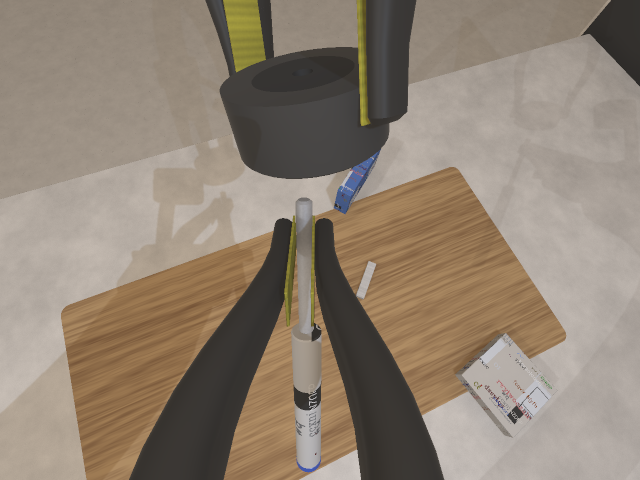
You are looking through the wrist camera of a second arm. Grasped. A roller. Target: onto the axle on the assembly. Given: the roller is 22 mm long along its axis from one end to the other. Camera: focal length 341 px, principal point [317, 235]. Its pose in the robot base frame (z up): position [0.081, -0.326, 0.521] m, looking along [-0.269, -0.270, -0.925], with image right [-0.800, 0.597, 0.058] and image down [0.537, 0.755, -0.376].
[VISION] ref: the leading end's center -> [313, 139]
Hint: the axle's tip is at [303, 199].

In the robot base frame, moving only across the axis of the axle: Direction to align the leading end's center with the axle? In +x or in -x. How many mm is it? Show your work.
Move right ≈ -3.7 mm, along [-0.81, 0.58, 0.04]
Move away from the camera ≈ -3.9 mm, along [-0.46, -0.59, -0.67]
x: -3.7 × -0.81 + -3.9 × -0.46 = 4.8 mm
Answer: +x, 4.8 mm
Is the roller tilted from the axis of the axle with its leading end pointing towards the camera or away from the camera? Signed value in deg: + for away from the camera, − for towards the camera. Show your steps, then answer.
If it were straight, the roller would be seen about 80° from end-on
It's seen about 65° from end-on
Its tail end leans 80 - 65 = 15° towards the camera, so its leading end points away from the camera
Answer: 15
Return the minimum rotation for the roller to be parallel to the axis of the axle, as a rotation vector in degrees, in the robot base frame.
[8, -14, -7]
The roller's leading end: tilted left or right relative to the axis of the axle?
right
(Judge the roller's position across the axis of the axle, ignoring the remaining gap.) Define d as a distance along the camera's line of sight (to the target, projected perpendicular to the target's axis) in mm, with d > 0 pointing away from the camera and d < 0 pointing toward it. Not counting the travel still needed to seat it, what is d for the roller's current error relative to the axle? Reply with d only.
3.9
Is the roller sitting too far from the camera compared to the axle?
Yes
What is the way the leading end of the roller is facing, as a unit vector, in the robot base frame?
[0.10, 0.47, -0.88]
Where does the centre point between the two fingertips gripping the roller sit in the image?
[308, 118]
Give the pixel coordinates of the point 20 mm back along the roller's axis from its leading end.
[303, 79]
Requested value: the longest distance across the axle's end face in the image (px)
12 px
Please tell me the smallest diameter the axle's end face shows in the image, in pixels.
4 px
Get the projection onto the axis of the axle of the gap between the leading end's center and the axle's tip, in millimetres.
20.6 mm
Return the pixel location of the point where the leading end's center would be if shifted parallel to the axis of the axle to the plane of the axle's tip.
[313, 195]
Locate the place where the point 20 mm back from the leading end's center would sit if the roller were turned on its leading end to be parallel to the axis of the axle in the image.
[313, 75]
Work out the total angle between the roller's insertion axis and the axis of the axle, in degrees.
18 degrees
